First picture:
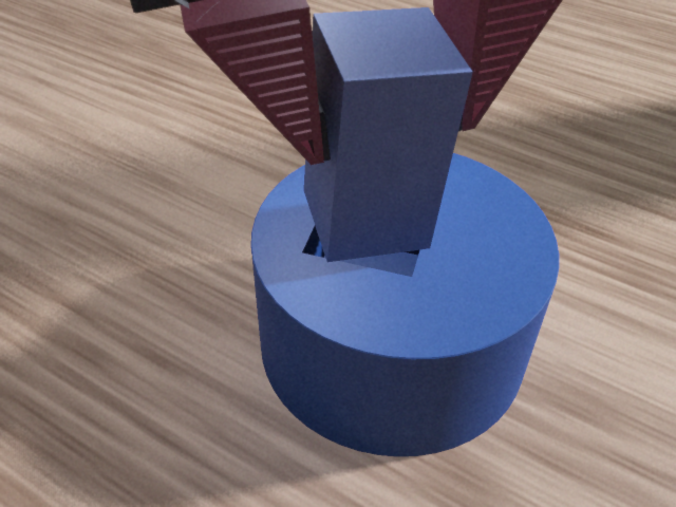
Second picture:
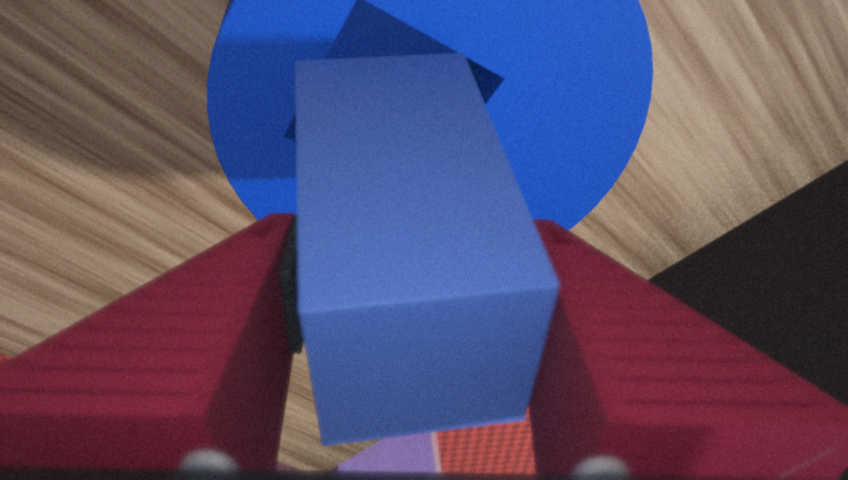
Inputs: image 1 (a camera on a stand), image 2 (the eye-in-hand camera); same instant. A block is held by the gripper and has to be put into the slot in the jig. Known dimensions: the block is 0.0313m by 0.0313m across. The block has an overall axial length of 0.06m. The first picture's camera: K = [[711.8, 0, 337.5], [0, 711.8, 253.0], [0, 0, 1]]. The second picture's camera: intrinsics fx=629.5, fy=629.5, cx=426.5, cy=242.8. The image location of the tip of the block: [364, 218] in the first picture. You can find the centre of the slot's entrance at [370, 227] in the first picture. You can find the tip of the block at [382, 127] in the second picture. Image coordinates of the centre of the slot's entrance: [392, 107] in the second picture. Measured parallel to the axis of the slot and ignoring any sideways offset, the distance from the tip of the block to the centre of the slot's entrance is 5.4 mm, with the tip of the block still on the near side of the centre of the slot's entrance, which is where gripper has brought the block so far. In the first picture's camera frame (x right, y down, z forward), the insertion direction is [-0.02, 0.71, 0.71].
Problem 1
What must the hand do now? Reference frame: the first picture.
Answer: Tilt the block's rear end 3° left, pivoting on its leading end. Turn it 31° clockwise, as seen from its rear end. Shift the block 2 mm right and 2 mm away from the camera. Then push it straight in.

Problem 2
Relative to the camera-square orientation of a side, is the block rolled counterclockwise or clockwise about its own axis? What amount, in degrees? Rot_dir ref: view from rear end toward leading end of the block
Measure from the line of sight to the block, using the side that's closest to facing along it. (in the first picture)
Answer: counterclockwise, 21°
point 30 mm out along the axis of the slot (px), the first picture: [375, 149]
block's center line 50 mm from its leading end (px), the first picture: [384, 76]
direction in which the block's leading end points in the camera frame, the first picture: [-0.08, 0.69, 0.72]
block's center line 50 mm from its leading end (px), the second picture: [418, 318]
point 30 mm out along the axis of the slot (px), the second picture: [403, 196]
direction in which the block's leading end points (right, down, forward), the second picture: [-0.16, -0.69, 0.71]
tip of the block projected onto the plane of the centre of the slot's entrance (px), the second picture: [381, 114]
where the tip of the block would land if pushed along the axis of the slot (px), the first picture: [364, 231]

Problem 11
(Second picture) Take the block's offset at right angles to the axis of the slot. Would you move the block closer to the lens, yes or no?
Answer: Yes

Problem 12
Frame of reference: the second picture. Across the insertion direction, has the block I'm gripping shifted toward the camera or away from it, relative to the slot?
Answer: It has shifted away from the camera.

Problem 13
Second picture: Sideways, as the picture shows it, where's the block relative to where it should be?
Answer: Too far left

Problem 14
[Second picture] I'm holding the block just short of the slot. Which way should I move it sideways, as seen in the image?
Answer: Right.
